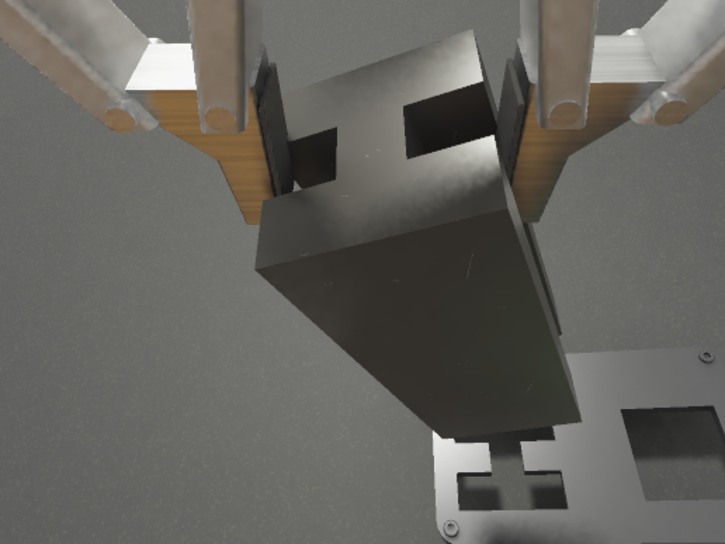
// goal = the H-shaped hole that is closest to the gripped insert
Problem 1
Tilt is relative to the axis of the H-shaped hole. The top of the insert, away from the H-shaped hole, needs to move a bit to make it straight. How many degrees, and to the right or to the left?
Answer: 11.3° to the right

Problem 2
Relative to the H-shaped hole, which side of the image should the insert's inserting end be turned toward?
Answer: Left

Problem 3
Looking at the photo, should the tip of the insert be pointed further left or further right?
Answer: It should be pointed further left.

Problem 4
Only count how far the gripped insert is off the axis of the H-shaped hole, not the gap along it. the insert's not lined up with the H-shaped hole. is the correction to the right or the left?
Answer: to the right

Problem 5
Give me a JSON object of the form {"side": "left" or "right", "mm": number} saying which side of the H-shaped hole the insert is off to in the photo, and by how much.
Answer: {"side": "left", "mm": 2.3}

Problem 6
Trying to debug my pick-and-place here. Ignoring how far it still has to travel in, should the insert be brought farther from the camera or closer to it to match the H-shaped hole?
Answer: Farther

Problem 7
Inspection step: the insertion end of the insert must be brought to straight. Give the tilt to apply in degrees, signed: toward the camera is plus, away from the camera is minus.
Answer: 9.7°

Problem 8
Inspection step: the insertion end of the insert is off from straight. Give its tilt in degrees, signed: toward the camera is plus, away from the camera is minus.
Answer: -9.7°
